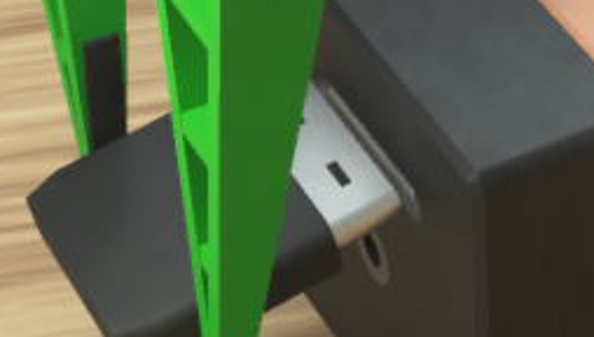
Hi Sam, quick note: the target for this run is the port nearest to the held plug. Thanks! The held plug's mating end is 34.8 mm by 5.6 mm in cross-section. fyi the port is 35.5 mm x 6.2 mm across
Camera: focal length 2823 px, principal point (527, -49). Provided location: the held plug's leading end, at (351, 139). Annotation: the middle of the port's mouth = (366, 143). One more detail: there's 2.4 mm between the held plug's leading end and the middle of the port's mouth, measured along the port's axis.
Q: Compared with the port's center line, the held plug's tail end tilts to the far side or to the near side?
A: far side

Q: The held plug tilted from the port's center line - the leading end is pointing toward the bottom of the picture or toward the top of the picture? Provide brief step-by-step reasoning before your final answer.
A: Leading end at (351, 139)
30 mm back along its center line: (174, 231)
If it were straight, that would be at (169, 207)
The difference has a component of 24.8 px toward the bottom of the picture
At about 6.79 px/mm, that's 24.8 / 6.79 = 3.7 mm
Its tail end leans asin(3.7 / 30) = 7° that way, so its leading end points toward the top of the picture
Final answer: up

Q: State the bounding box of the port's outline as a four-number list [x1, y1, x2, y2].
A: [313, 63, 420, 227]

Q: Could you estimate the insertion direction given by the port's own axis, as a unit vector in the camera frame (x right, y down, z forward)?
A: [0.87, -0.31, 0.39]

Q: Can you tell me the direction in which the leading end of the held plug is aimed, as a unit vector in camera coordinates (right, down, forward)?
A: [0.86, -0.44, 0.28]

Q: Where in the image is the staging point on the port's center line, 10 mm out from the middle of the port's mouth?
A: (306, 165)

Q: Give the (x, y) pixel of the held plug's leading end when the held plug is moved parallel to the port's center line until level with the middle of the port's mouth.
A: (365, 134)

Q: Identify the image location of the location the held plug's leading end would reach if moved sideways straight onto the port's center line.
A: (351, 149)
